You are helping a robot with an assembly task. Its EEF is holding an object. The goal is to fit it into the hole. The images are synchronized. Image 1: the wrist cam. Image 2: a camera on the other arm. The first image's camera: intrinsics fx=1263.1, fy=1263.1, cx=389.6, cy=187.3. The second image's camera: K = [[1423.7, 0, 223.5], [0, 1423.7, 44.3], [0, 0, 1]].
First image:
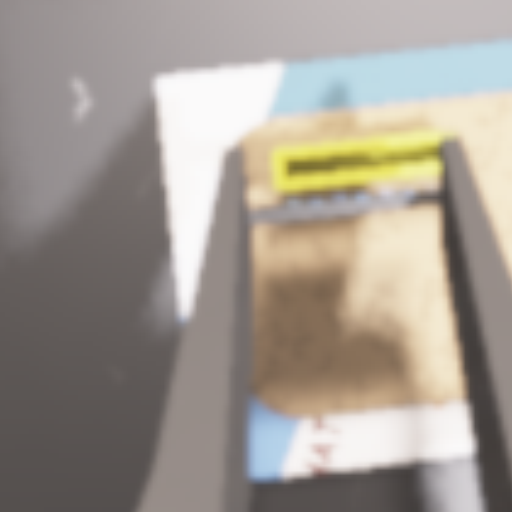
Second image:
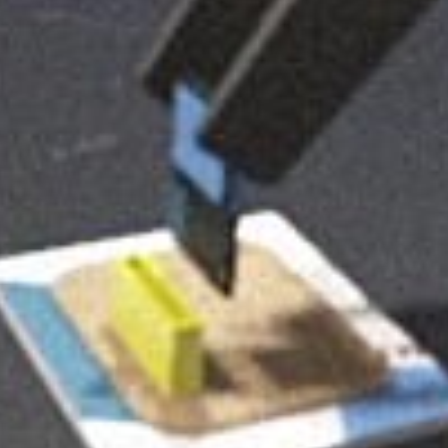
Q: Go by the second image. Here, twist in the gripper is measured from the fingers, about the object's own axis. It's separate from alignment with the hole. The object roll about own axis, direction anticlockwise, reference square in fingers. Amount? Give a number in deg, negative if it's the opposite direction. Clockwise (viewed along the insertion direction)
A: 3
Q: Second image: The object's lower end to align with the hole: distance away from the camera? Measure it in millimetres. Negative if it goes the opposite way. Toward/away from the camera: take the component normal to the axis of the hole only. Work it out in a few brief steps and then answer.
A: Bottom at [199, 267], hole at [156, 287]
Gap along the axis ≈ 4.9 mm
Pushed straight in, it lands at [198, 292]
Its miss has a component of 3.2 px nearer to the camera
Scale that way ≈ 2.84 px/mm
Offset = 3.2 / 2.84 = 1.1 mm
Answer: 1.1
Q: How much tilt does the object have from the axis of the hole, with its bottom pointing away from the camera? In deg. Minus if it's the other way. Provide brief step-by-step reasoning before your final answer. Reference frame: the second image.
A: If it were straight, the object would be seen about 61° from end-on
It's seen about 62° from end-on
Its top leans 62 - 61 = 1° further from the camera, so its bottom points nearer to the camera
Answer: -1
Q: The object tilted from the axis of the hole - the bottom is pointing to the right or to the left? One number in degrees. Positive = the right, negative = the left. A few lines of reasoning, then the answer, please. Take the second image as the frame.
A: Bottom at [199, 267]
30 mm back along its center line: [212, 107]
If it were straight, that would be at [207, 108]
The difference has a component of 4.7 px to the right
At about 5.97 px/mm, that's 4.7 / 5.97 = 0.8 mm
Its top leans asin(0.8 / 30) = 2° that way, so its bottom points to the left
Answer: -2
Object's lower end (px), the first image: [343, 203]
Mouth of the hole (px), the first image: [366, 159]
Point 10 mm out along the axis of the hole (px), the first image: [367, 156]
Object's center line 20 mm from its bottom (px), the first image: [344, 205]
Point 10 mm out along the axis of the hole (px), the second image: [157, 236]
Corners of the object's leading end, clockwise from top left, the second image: [167, 238], [177, 236], [234, 298], [223, 300]
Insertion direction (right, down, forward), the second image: [-0.05, 0.94, 0.34]
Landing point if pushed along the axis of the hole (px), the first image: [342, 204]
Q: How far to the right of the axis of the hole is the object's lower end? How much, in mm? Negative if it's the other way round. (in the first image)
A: -3.5
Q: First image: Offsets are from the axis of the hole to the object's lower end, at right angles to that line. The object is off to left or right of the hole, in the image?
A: Left
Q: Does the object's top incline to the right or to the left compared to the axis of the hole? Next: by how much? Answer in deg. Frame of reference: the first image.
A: 0°
